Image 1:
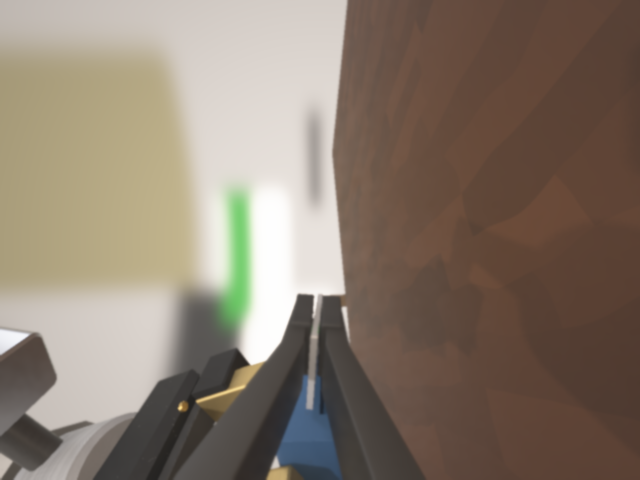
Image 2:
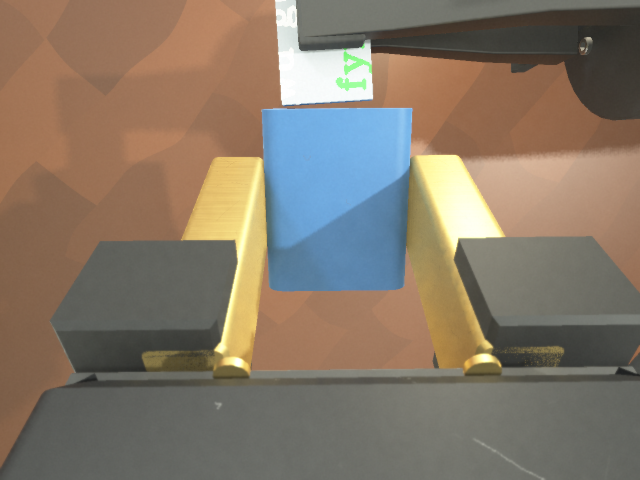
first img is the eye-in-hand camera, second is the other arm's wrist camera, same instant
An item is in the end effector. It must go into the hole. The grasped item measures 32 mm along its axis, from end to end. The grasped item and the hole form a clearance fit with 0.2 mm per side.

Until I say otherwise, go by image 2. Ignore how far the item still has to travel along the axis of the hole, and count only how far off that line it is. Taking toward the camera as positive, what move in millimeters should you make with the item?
-4.1 mm
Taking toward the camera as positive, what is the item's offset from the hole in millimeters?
4.1 mm
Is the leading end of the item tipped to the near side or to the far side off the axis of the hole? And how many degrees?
near side, 10 deg
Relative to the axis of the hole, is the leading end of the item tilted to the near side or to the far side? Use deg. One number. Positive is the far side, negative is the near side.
-10
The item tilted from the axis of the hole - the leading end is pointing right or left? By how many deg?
right, 3 deg
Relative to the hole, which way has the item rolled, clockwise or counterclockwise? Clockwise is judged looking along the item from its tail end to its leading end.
clockwise
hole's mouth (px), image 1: (323, 382)
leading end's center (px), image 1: (312, 379)
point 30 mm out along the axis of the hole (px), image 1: (314, 322)
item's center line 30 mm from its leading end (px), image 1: (317, 317)
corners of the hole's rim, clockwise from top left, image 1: (321, 356), (327, 356), (326, 414), (319, 414)
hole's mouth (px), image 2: (328, 108)
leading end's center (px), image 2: (327, 102)
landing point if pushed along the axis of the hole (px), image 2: (327, 108)
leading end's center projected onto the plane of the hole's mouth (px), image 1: (313, 382)
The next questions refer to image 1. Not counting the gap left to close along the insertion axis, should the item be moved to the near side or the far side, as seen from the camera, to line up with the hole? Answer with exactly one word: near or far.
near
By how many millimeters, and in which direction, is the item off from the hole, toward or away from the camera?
1.1 mm away from the camera
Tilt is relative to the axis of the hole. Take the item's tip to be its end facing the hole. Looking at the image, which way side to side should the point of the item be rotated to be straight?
Right
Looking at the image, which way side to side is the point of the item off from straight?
Left
